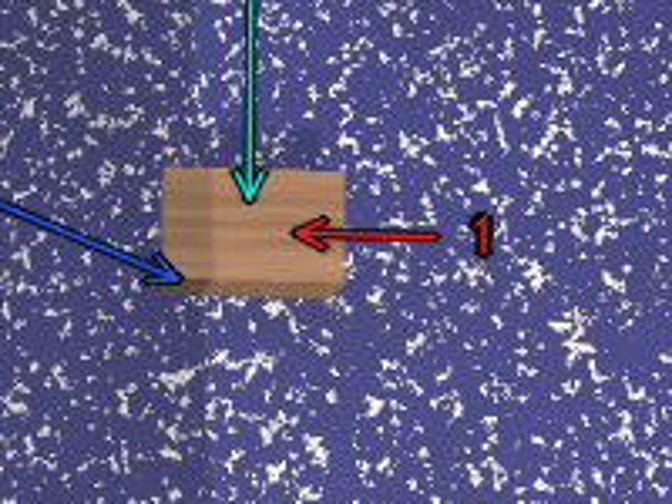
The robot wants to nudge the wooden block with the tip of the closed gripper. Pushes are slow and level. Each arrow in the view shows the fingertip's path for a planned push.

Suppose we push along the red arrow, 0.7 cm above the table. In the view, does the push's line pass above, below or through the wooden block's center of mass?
Through it

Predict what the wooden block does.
It slides along with almost no turn.
